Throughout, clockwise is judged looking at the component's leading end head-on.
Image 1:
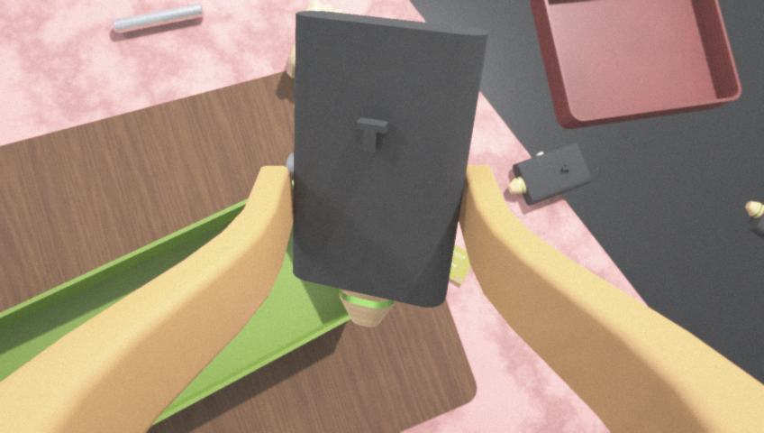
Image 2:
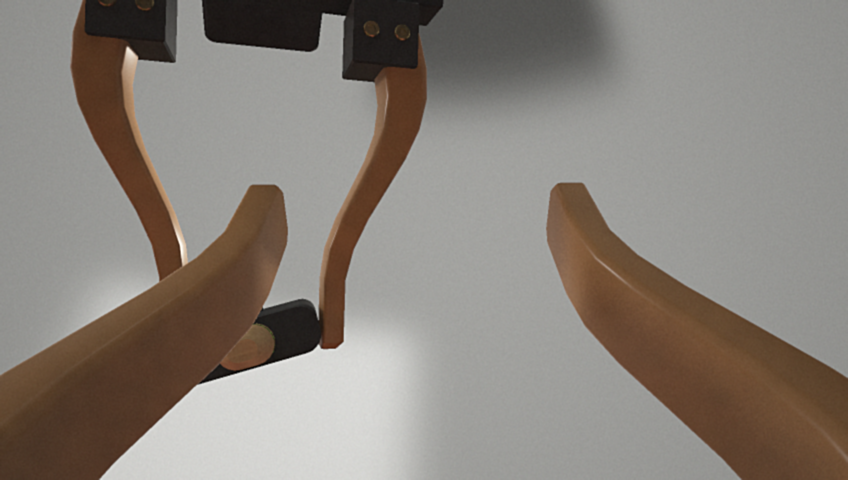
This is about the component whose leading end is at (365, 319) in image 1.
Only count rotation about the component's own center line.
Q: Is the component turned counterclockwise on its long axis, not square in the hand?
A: Yes
